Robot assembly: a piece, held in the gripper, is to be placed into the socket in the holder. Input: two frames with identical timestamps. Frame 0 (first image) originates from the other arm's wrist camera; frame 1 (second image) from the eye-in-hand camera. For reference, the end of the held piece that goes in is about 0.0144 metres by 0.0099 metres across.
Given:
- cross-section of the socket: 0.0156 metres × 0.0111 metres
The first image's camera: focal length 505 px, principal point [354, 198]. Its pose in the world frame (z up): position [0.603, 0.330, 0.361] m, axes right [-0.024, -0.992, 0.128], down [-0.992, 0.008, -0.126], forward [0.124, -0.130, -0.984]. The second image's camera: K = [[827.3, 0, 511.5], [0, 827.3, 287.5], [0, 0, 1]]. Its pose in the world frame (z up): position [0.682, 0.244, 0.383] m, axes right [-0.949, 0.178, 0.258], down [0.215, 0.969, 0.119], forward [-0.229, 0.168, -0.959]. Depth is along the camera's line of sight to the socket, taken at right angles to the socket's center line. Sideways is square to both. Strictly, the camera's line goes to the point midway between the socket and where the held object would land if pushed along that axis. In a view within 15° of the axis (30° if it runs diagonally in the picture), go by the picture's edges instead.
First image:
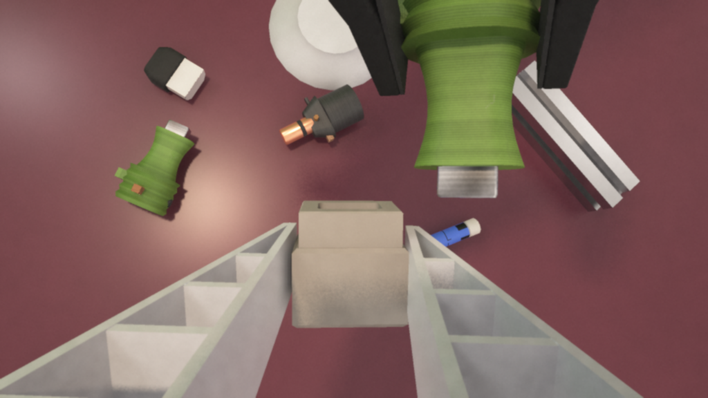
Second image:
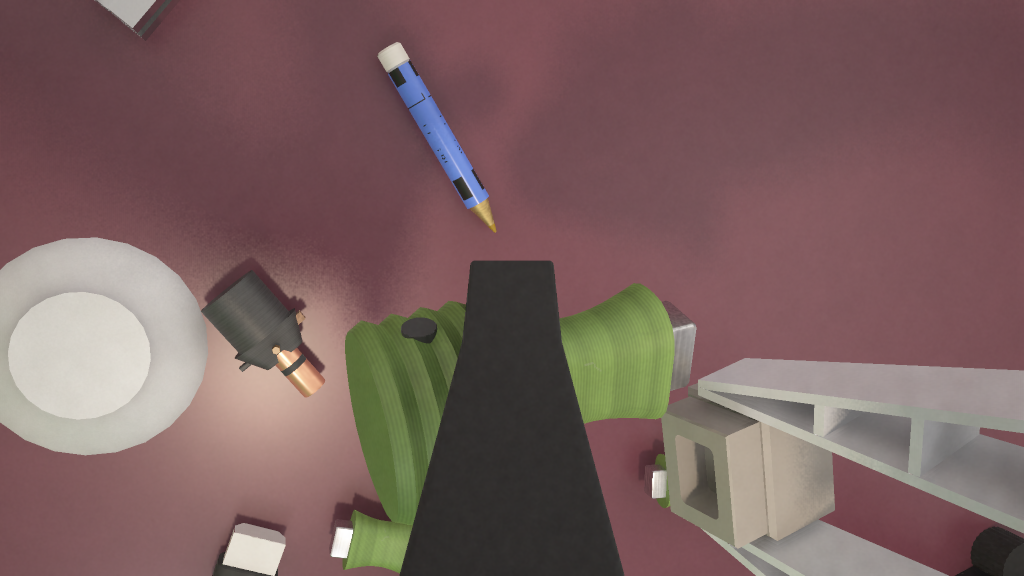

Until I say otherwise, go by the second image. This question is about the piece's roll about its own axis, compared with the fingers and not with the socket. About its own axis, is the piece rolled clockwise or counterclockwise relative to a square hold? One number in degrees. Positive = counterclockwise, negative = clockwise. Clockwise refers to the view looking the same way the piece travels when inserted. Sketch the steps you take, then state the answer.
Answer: Across its tip, its midline runs from [674, 371] to [682, 312]
Square in the fingers, that would run from [674, 371] to [682, 312]
So it's rolled about 0°
Final answer: 0

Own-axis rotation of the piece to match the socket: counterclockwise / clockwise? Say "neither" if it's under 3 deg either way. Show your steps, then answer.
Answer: Across its tip, its midline runs from [674, 371] to [682, 312]
Matched to the socket, that would run from [681, 376] to [675, 308]
So it's rolled about 18° clockwise
Final answer: counterclockwise

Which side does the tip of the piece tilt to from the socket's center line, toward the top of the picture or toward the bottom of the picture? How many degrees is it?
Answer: 4 deg down

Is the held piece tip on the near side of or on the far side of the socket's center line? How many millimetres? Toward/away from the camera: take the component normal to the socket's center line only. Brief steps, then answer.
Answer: The second image: tip at [678, 342], socket at [696, 476]
The first image: tip at [467, 197], socket at [349, 205]
Let g be the gap along the axis, d the offset away from the second image's camera, and s the offset downward in the second image
s ≈ -25.0 mm
In the second image it looks -8.1 mm out along the axis: 0.82 g + 0.57 d + 0.05 s = -8.1
In the first image it looks 2.2 mm out along the axis: 0.99 g + 0.12 d - 0.07 s = 2.2
Solving: g = 2.3 mm, d = -15.3 mm
Final answer: 15.3 mm to the near side

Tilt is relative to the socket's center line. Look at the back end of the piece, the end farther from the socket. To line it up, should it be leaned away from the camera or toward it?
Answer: Toward it

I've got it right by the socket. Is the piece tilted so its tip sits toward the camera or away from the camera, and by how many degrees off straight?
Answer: Tip toward the camera, 6°
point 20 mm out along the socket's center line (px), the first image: [350, 124]
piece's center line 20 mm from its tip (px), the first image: [468, 117]
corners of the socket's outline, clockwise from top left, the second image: [674, 433], [712, 449], [719, 521], [681, 501]
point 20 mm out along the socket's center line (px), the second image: [617, 512]
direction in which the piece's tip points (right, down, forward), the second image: [0.91, -0.20, 0.35]
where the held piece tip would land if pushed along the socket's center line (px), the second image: [687, 339]
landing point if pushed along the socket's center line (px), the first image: [467, 206]
